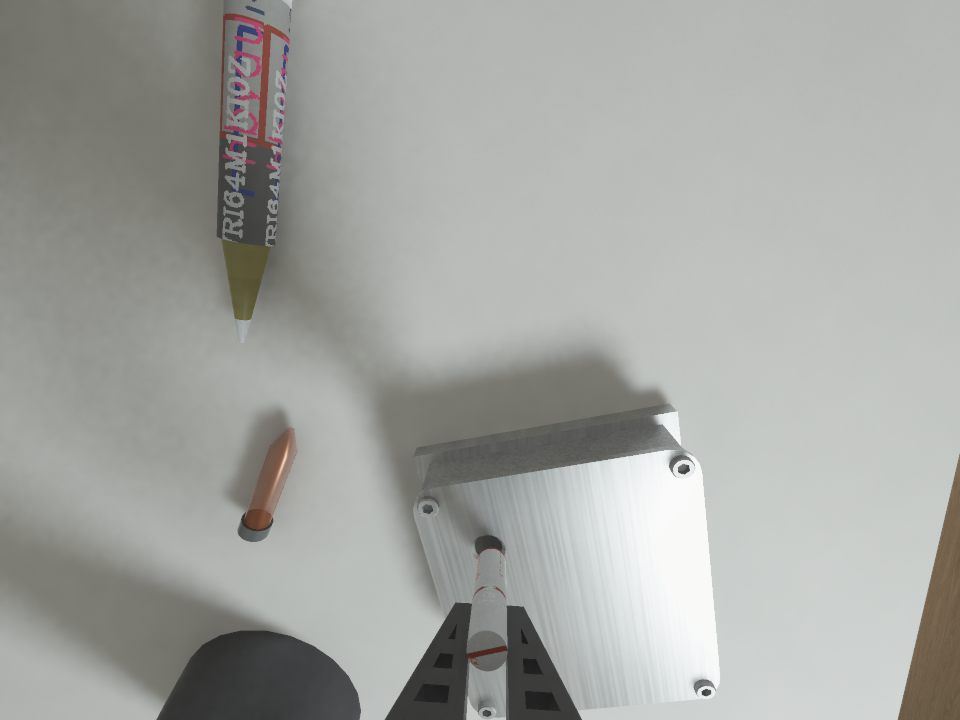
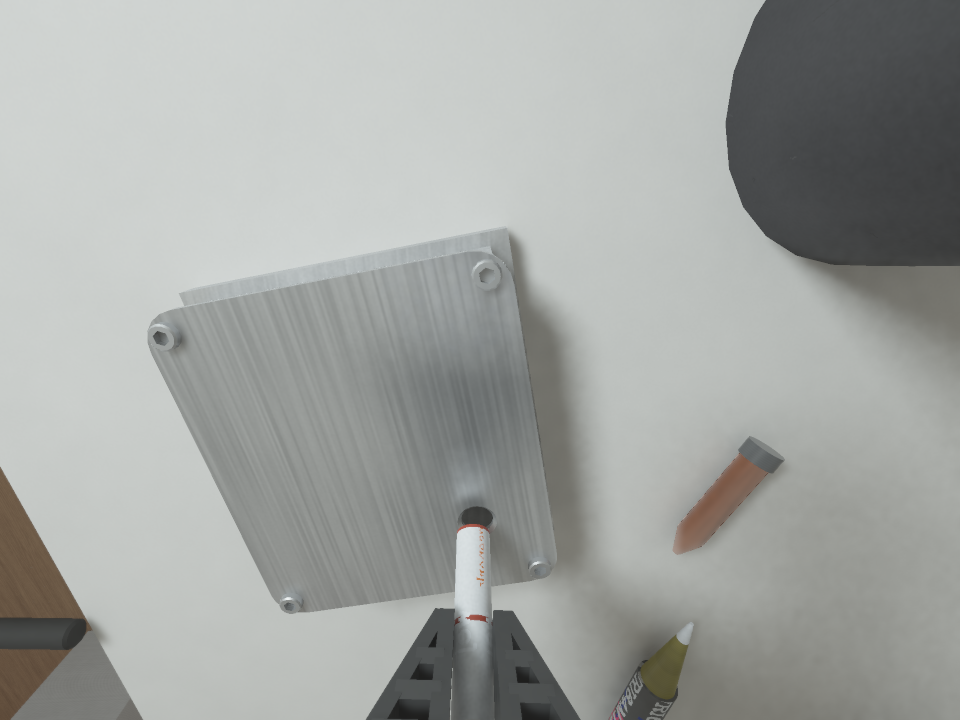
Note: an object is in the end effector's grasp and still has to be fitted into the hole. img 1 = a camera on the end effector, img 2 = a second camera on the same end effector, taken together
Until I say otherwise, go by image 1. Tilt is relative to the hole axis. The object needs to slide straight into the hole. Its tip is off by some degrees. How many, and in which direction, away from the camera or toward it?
16.3 degrees, away from the camera.
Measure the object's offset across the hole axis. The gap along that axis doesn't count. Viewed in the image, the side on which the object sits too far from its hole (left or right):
Right
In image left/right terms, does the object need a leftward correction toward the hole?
Yes
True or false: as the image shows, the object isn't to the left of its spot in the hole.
True
